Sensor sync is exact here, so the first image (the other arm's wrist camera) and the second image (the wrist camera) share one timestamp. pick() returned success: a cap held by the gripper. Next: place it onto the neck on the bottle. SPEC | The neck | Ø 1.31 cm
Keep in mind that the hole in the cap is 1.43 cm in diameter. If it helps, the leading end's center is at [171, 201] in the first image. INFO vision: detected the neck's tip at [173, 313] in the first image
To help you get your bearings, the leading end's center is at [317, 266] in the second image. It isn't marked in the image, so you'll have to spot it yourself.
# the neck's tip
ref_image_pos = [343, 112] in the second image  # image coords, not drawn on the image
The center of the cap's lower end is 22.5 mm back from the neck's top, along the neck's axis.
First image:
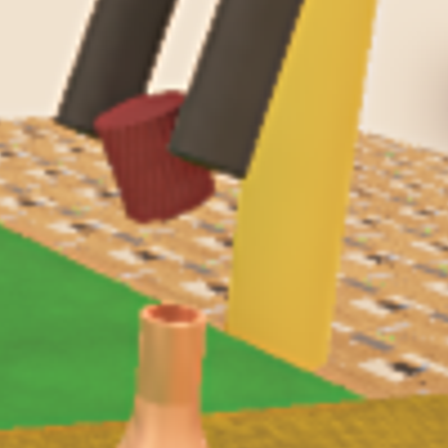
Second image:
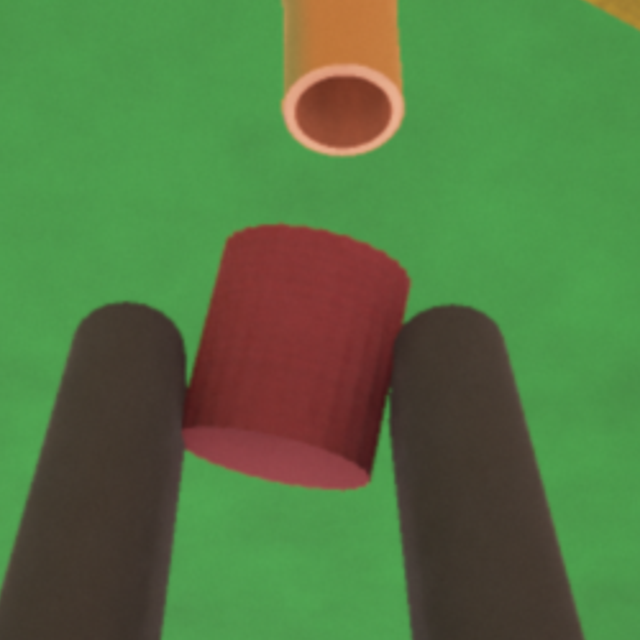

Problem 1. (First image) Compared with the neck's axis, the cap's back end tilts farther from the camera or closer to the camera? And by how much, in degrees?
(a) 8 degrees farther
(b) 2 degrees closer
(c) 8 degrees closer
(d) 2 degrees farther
c
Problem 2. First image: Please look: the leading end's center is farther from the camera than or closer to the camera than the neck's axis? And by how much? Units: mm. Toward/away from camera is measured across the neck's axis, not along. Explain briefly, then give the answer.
The first image: leading end at [171, 201], neck at [173, 313]
The second image: leading end at [317, 266], neck at [343, 112]
Let g be the gap along the axis, d the offset away from the first image's camera, and s the offset to the right in the first image
s ≈ -2.3 mm
In the first image it looks 21.9 mm out along the axis: 0.94 g + 0.33 d = 21.9
In the second image it looks 14.8 mm out along the axis: 0.66 g - 0.61 d - 0.44 s = 14.8
Solving: g = 22.6 mm, d = 1.9 mm
=> 1.9 mm farther
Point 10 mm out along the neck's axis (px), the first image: [177, 266]
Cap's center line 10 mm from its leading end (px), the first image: [156, 155]
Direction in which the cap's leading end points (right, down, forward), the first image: [0.22, 0.87, 0.45]
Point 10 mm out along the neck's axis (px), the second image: [345, 176]
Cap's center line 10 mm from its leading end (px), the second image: [295, 360]
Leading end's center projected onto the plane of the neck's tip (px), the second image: [316, 112]
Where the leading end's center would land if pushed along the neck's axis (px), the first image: [162, 309]
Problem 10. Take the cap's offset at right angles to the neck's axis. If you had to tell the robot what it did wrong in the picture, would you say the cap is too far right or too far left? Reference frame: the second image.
I'd say it's too far left.
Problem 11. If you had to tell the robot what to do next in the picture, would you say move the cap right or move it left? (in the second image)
I'd say move it right.
